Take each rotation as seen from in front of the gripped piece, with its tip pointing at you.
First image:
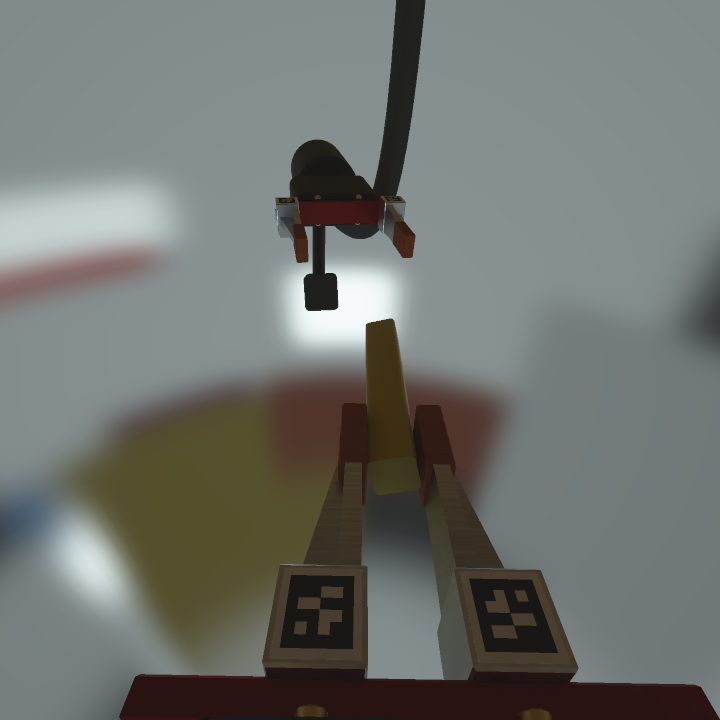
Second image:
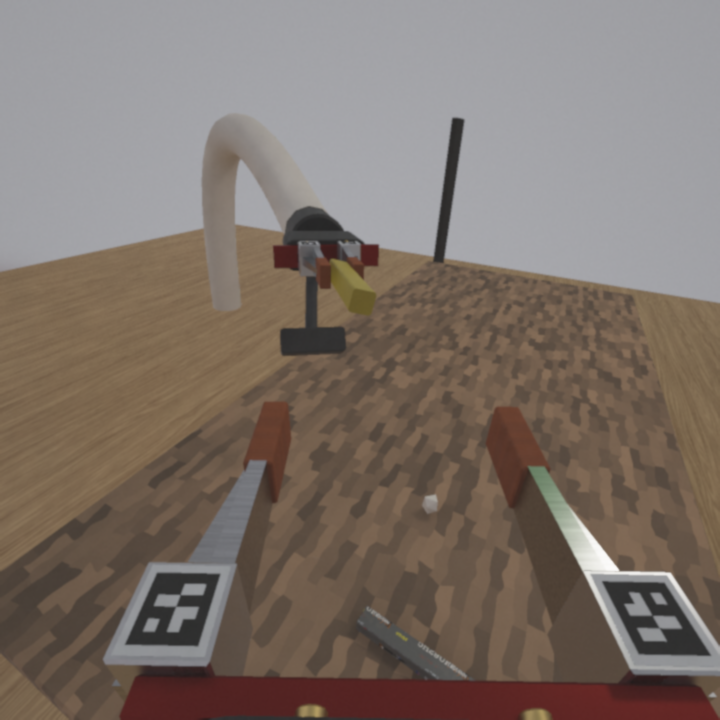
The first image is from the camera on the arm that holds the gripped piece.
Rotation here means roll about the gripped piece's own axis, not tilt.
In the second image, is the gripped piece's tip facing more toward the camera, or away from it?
toward

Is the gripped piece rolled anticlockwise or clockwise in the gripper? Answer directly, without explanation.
clockwise

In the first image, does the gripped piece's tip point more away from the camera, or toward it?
away
